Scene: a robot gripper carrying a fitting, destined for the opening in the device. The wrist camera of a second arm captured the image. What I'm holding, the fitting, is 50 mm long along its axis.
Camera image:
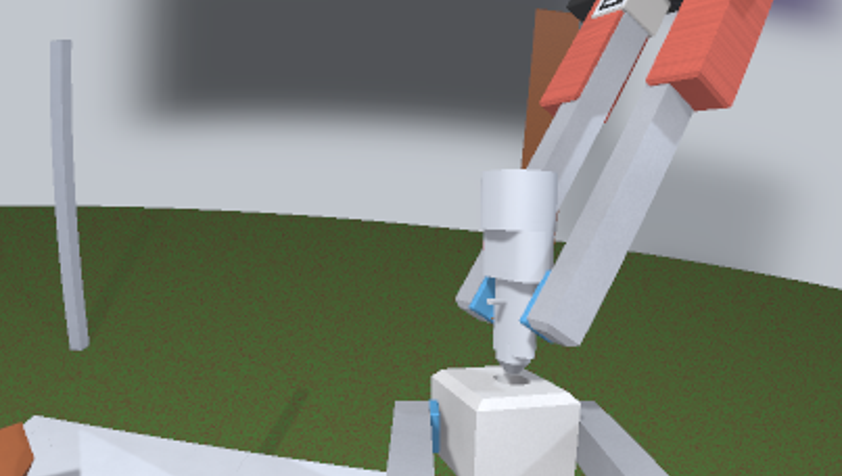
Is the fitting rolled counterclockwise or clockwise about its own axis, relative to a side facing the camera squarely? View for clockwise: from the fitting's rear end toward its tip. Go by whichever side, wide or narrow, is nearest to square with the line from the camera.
Counterclockwise
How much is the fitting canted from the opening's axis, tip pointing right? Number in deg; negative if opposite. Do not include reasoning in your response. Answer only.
-1
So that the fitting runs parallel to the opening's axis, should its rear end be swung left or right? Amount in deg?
Left, 1°
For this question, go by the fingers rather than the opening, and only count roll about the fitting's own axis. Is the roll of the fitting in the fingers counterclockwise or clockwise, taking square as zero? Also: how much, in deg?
0°
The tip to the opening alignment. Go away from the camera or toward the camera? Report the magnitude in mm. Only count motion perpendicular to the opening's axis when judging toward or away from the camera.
Hard to tell from this view: somewhere between 3.0 mm toward and 7.0 mm away. A closer look or another angle would help.
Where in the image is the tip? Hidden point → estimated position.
[512, 372]
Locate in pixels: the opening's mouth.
[512, 379]
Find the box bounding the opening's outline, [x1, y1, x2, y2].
[493, 374, 531, 385]
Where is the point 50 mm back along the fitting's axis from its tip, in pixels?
[518, 174]
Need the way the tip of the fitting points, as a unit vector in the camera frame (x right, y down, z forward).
[-0.01, 0.97, 0.24]
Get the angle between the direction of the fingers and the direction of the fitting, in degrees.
31°
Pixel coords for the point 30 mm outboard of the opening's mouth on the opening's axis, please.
[515, 262]
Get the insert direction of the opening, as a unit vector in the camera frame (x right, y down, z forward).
[0.00, 0.97, 0.25]
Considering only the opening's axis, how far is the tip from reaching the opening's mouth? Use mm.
2.0 mm
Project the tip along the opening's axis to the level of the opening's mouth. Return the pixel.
[511, 379]
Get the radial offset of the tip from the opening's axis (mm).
0.0 mm
